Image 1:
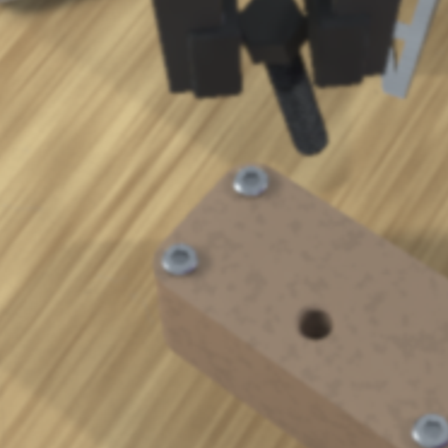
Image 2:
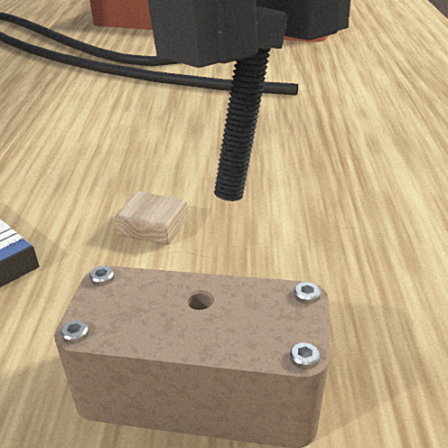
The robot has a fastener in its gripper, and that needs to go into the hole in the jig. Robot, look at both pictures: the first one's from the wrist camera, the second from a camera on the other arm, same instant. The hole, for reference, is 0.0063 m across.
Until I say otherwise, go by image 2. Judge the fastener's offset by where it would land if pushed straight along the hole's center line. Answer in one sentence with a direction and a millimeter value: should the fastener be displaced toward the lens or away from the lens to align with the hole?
It should be displaced 11.2 mm away from the lens.

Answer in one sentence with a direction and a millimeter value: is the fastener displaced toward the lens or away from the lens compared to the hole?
It is displaced 11.2 mm toward the lens.

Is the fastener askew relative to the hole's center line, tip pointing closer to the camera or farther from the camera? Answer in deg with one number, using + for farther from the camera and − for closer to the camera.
-7

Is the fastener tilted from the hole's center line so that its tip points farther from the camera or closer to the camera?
Closer

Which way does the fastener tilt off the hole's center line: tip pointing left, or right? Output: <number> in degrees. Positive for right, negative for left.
-10

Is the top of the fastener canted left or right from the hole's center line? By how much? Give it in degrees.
Right, 10 degrees

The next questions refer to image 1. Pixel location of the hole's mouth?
(316,322)

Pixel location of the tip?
(311,141)

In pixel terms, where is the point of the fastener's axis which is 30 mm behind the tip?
(273,31)

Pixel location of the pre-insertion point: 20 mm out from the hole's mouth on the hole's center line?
(319,268)

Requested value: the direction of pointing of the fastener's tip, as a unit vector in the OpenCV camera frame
[0.26, 0.49, 0.83]

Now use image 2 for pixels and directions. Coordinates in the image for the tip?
(228,195)

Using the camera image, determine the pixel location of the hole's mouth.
(199,299)

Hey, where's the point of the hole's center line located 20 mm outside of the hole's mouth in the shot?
(195,237)

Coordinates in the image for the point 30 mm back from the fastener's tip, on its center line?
(256,32)

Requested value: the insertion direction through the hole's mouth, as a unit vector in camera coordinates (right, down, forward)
[0.06, 0.77, 0.63]

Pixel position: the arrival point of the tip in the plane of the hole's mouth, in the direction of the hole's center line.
(230,330)

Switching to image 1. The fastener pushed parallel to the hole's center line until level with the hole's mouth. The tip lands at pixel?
(306,258)

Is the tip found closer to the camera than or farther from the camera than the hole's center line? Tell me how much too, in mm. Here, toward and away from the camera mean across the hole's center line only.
Farther, 13.2 mm

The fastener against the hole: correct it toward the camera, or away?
toward the camera
